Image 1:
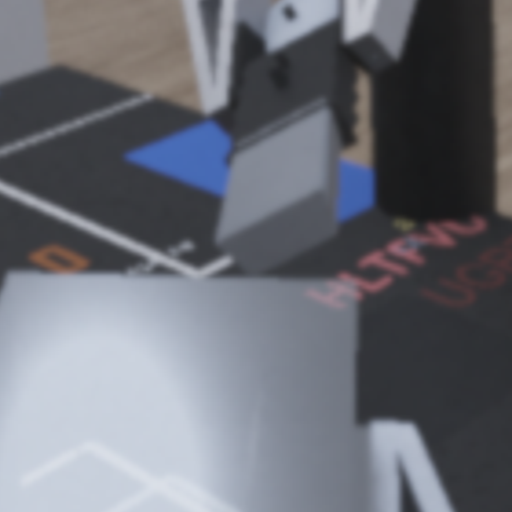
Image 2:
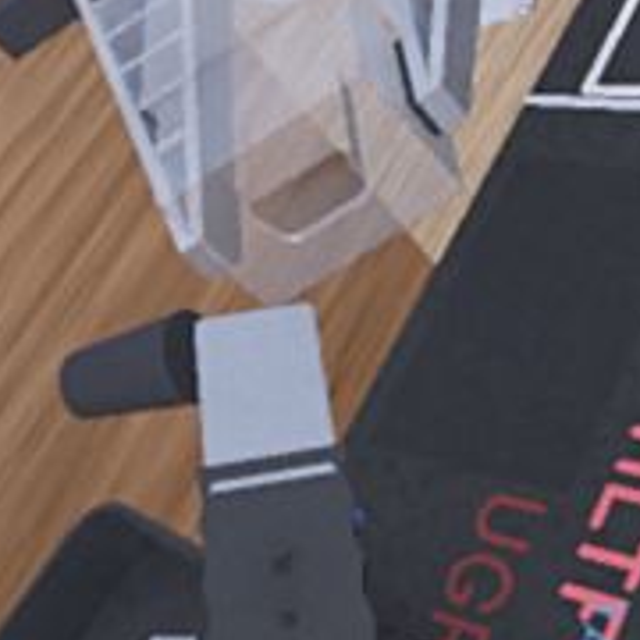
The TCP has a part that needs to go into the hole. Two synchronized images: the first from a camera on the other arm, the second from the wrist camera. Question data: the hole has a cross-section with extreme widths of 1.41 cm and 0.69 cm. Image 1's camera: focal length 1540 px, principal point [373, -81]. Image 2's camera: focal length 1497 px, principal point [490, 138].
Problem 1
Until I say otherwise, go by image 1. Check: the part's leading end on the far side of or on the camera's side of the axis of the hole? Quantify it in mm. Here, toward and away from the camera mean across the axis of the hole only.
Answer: 4 mm to the camera's side
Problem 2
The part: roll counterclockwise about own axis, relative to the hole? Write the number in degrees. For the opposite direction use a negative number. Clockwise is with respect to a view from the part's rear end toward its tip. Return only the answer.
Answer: -30.9
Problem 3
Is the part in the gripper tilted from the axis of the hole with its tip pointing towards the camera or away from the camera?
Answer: towards
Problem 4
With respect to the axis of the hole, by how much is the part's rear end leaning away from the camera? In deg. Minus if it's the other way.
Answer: 4.0
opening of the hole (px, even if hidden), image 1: [185, 383]
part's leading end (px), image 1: [281, 236]
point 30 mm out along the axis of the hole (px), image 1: [219, 205]
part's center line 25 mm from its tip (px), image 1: [293, 133]
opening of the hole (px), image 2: [313, 198]
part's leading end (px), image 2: [256, 328]
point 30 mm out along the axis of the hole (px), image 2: [333, 375]
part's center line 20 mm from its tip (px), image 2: [273, 474]
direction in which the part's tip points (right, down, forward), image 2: [-0.20, -0.60, 0.77]
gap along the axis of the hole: 20 mm
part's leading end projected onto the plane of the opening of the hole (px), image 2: [250, 215]
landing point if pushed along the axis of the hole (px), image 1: [267, 358]
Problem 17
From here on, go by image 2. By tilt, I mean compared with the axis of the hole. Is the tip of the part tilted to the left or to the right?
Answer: The tip is tilted to the left.
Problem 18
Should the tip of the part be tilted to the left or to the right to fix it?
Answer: The tip should be tilted to the right.
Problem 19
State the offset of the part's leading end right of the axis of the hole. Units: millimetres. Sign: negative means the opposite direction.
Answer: -7
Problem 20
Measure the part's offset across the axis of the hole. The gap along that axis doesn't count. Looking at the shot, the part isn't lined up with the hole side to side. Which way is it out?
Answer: Left
